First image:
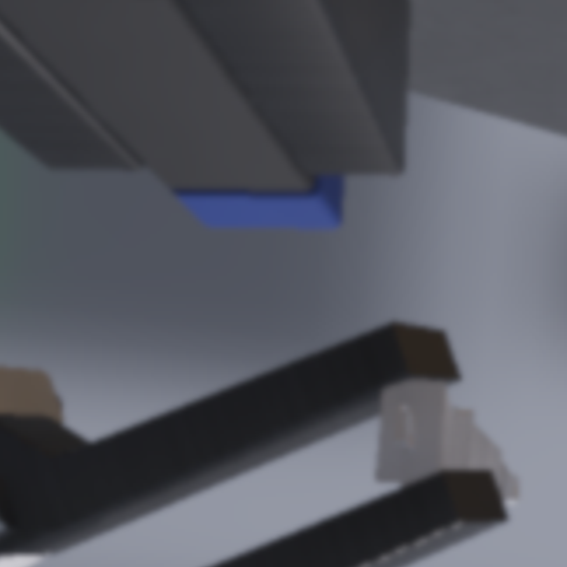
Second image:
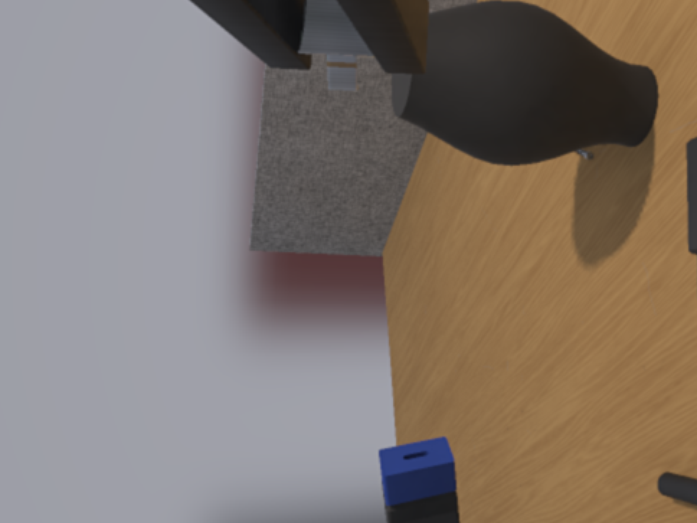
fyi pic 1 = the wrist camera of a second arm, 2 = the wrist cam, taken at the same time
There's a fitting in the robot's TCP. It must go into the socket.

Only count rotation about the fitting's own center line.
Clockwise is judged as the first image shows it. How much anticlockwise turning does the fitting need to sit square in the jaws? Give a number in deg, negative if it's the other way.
23
